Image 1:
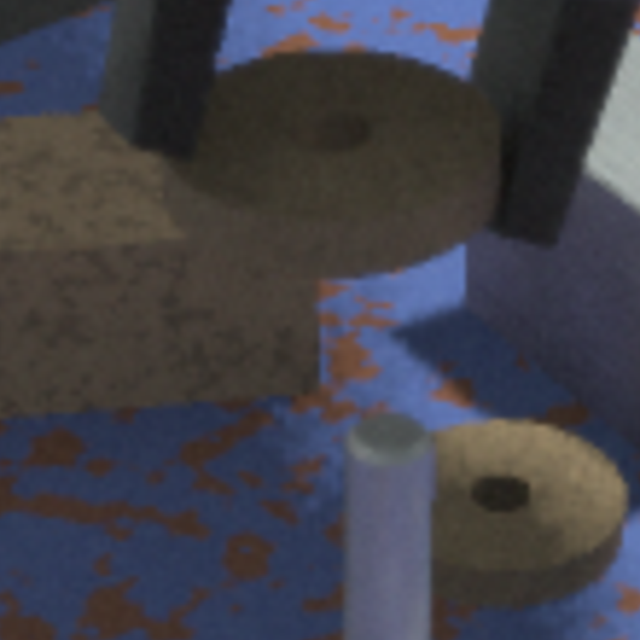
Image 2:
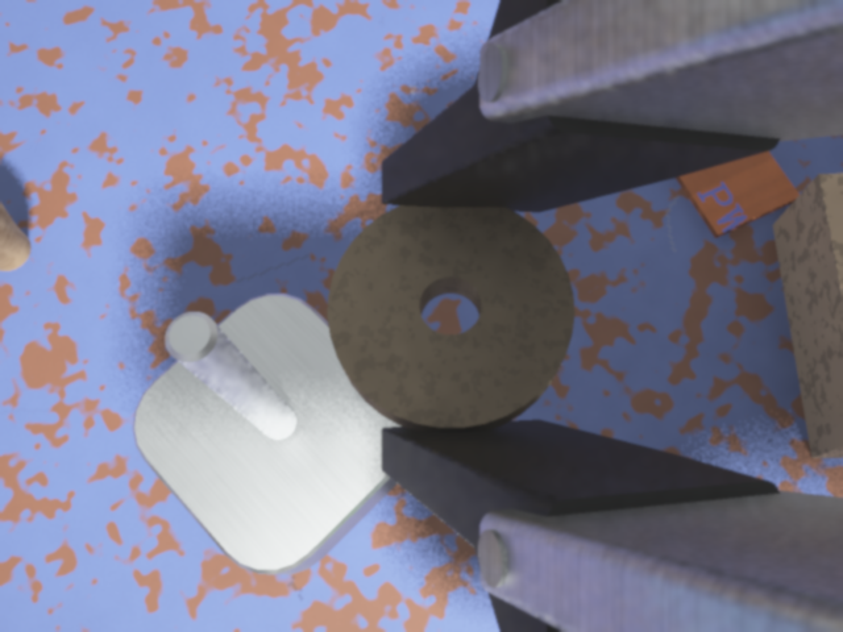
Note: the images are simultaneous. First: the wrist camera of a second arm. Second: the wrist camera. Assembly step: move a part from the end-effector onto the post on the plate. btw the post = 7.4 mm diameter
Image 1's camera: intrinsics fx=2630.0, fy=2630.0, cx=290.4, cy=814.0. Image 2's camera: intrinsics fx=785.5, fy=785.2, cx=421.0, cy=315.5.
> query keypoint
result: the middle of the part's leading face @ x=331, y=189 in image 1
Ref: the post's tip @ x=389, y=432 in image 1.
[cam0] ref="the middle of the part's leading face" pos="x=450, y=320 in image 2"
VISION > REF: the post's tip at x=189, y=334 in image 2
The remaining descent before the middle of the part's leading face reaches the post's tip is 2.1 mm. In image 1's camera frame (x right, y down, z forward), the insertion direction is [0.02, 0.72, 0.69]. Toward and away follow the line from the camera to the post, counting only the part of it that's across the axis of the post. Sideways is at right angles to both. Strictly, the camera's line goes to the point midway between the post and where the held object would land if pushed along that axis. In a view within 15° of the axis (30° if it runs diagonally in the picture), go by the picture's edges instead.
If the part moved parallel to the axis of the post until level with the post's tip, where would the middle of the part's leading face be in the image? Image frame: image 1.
x=331, y=209
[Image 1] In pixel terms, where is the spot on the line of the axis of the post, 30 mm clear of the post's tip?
x=390, y=110
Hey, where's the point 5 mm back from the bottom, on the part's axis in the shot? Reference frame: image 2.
x=450, y=308
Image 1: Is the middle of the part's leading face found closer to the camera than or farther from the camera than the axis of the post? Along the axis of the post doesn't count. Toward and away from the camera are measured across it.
Farther
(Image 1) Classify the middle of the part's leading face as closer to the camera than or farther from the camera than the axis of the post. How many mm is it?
Farther, 36 mm
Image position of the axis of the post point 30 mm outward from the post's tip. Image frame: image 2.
x=98, y=245
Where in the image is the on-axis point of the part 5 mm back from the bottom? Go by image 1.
x=330, y=141
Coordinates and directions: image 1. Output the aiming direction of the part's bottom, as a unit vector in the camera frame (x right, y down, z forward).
[0.02, 0.72, 0.69]
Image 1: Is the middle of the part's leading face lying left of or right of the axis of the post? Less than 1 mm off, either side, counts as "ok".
Left
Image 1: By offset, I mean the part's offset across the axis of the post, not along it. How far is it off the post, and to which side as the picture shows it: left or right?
5 mm to the left
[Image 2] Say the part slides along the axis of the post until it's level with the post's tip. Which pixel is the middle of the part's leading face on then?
x=450, y=325
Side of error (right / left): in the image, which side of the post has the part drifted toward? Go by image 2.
Right
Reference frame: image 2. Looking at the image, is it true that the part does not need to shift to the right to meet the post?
Yes
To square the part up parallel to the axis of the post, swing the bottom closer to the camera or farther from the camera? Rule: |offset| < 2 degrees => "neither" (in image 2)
neither
